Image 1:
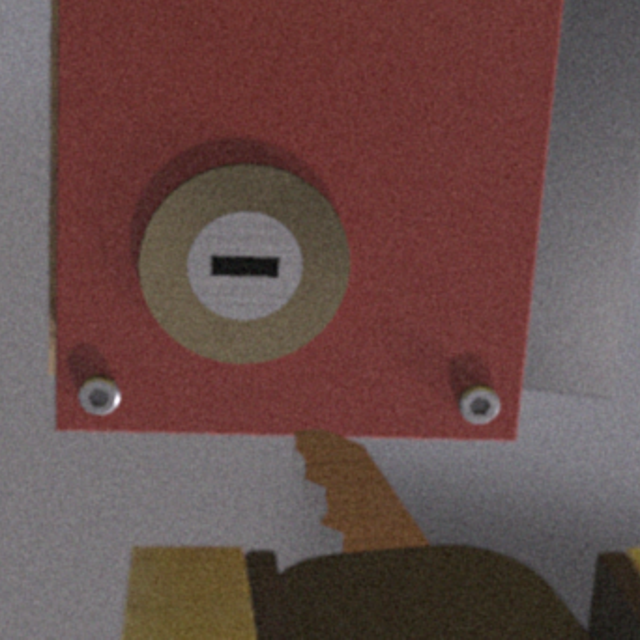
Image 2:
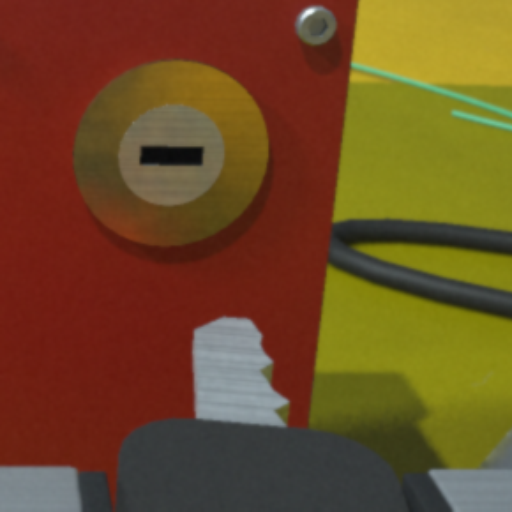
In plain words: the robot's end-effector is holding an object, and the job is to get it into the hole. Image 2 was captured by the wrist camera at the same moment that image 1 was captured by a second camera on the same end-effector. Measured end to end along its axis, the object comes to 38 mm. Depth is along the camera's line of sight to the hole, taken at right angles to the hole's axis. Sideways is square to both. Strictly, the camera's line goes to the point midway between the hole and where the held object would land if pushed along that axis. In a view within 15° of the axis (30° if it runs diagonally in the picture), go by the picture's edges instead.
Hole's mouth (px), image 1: (244, 266)
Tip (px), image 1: (306, 441)
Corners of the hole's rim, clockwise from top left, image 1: (210, 254), (279, 256), (278, 277), (209, 275)
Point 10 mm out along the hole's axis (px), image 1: (250, 296)
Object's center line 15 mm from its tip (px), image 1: (366, 541)
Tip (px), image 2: (235, 328)
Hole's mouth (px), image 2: (171, 155)
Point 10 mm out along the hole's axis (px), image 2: (187, 184)
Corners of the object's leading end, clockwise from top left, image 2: (223, 317), (249, 319), (247, 340), (221, 338)
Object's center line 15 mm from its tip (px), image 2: (246, 417)
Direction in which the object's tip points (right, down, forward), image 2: [0.12, -0.26, 0.96]
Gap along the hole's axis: 44.6 mm
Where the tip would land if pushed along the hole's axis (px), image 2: (151, 160)
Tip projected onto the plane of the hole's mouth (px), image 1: (266, 262)
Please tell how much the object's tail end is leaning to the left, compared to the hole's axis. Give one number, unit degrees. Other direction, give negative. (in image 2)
9
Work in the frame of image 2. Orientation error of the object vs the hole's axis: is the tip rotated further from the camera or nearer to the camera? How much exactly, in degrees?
6 degrees further
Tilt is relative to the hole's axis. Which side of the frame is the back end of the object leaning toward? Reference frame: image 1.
Right
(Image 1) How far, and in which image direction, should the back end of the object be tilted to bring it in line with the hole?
10° to the left
